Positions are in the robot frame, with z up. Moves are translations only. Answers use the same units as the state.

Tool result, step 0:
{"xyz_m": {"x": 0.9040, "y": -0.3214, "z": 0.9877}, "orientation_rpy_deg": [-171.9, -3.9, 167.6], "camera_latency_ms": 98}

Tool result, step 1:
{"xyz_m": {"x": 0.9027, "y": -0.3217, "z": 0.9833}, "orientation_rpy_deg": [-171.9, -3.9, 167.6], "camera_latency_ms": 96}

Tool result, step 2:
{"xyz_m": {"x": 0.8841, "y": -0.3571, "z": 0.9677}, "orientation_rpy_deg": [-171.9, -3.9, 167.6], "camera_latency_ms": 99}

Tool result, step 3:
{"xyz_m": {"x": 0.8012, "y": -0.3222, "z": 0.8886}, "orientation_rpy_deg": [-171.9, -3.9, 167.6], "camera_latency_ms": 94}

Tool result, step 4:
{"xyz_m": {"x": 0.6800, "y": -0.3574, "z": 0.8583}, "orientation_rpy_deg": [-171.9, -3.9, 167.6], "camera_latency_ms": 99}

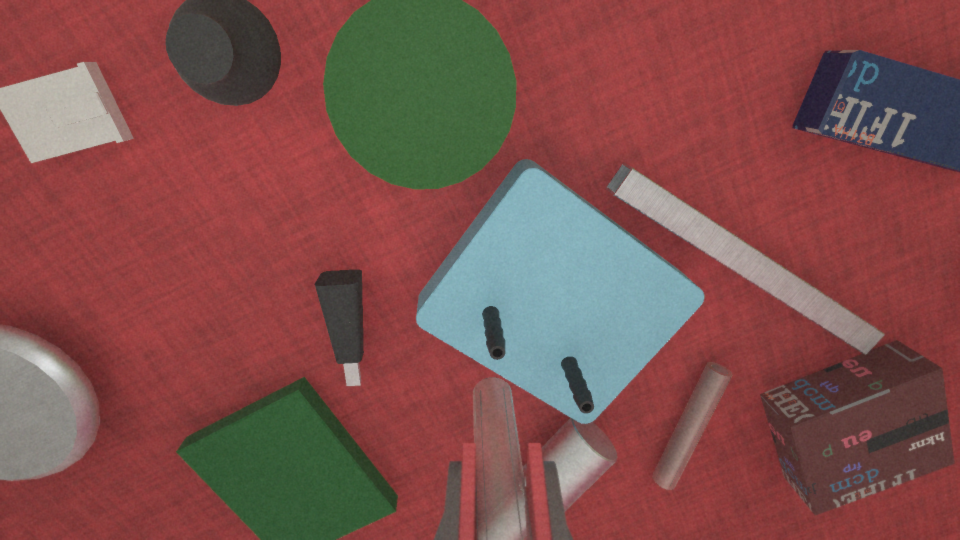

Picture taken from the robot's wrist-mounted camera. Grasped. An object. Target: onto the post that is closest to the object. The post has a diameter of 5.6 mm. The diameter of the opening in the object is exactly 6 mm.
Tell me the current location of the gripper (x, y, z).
{"x": 0.6800, "y": -0.3574, "z": 0.8583}
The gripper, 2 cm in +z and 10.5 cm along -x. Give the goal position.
{"x": 0.5750, "y": -0.3574, "z": 0.8783}
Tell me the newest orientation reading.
[-171.9, -3.9, 167.6]
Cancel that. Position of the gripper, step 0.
{"x": 0.9040, "y": -0.3214, "z": 0.9877}
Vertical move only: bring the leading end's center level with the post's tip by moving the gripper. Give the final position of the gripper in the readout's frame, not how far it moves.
{"x": 0.6800, "y": -0.3574, "z": 0.8385}
